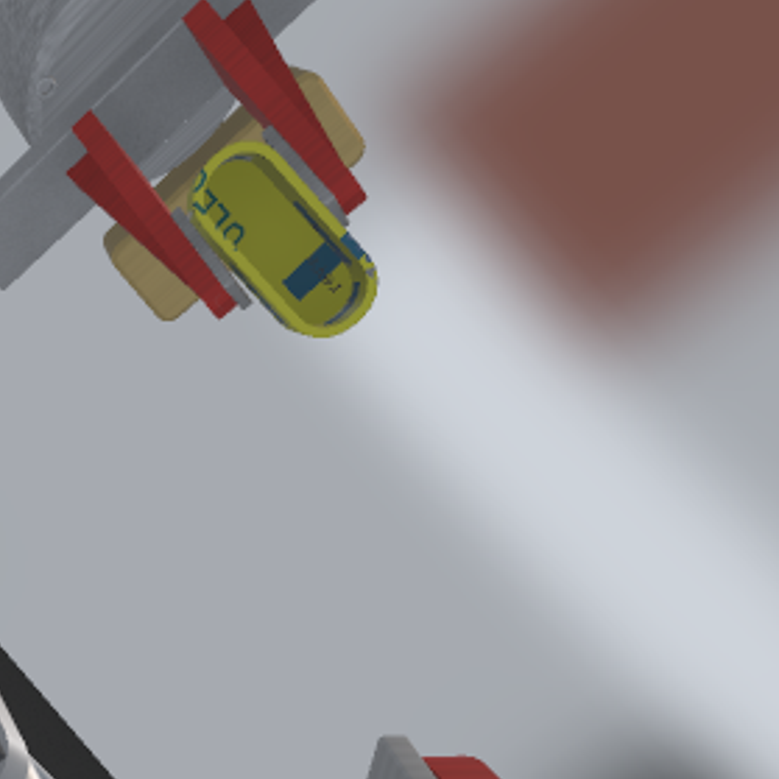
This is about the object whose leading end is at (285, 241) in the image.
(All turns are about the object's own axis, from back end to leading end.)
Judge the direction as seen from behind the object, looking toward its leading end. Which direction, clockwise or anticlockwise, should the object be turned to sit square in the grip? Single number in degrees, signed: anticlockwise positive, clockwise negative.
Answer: 4
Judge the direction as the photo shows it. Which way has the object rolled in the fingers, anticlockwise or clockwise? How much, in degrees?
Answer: 4 deg anticlockwise
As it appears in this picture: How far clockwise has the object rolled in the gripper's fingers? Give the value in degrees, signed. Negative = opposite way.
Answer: -4
